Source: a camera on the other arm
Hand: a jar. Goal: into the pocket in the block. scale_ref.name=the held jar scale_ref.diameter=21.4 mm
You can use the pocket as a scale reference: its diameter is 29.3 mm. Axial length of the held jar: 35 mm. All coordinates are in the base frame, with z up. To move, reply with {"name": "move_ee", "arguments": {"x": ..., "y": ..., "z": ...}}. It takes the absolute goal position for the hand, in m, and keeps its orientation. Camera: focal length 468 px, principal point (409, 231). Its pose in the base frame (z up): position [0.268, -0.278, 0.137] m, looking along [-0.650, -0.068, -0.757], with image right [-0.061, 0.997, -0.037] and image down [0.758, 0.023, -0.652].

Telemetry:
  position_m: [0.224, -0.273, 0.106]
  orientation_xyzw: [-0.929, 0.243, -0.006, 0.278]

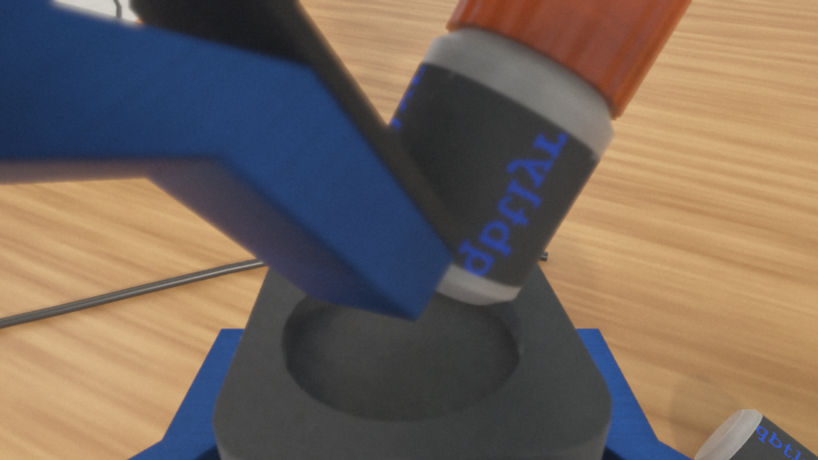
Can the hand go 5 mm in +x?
{"name": "move_ee", "arguments": {"x": 0.229, "y": -0.273, "z": 0.106}}
